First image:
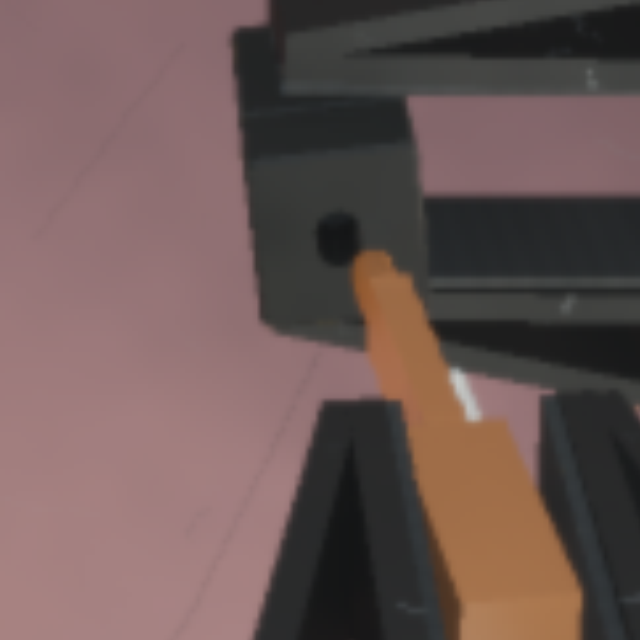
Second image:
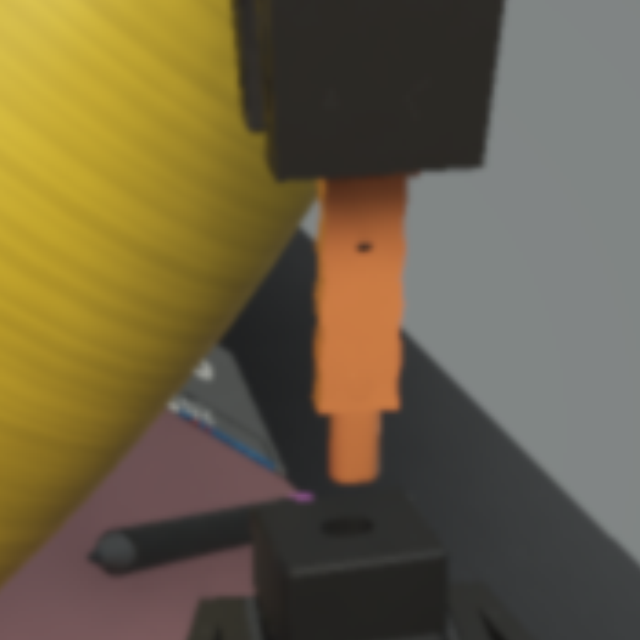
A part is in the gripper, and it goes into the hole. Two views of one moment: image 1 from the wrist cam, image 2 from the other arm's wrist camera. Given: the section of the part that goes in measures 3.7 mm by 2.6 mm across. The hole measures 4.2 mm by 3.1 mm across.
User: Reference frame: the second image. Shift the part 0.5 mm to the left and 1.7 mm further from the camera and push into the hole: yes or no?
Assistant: No. Swing the part's back end 5.2° further from the camera, pivoting on its tip. Twist it 5.2° anticlockwise, as seen from its back end. Then make that move, and slide it straight in.
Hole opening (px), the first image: [339, 239]
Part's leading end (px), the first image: [371, 273]
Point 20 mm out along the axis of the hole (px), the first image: [363, 390]
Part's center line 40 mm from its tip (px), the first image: [507, 619]
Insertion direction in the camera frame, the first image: [-0.05, -0.44, 0.90]
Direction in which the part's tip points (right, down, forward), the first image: [-0.14, -0.42, 0.89]
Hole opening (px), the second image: [347, 526]
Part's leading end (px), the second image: [353, 473]
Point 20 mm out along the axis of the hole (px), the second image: [345, 284]
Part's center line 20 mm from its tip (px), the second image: [361, 230]
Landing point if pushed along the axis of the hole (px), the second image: [353, 536]
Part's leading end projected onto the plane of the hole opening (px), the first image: [364, 236]
